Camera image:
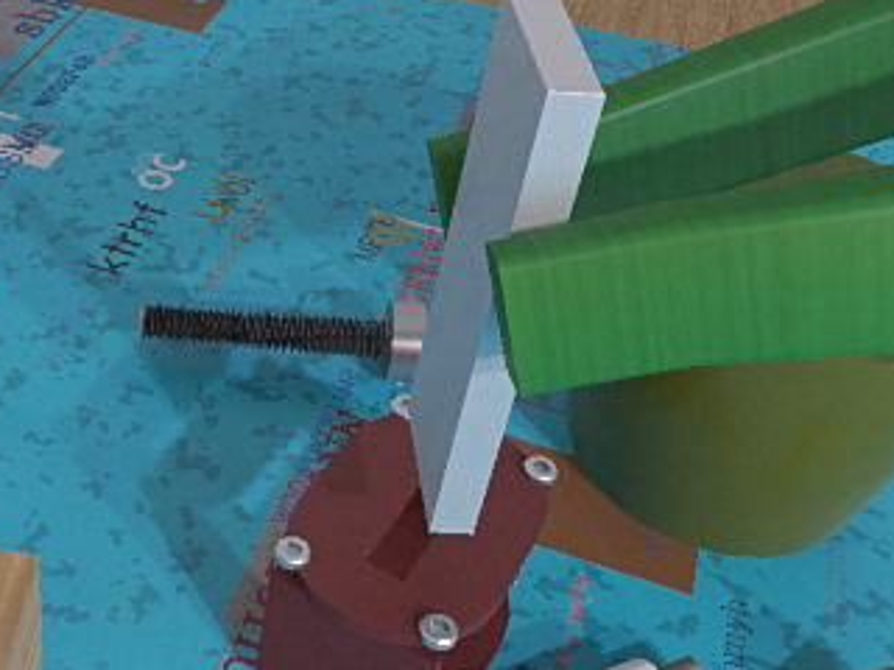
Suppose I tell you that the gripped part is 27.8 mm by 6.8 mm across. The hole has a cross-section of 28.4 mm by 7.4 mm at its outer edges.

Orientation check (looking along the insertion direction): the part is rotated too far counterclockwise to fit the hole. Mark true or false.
True
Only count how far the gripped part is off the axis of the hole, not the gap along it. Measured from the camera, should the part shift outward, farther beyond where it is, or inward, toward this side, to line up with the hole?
Outward
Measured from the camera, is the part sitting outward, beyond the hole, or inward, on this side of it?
Inward
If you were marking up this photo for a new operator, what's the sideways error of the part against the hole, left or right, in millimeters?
Right, 1.0 mm
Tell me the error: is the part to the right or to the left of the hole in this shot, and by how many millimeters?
To the right, 1.0 millimeters
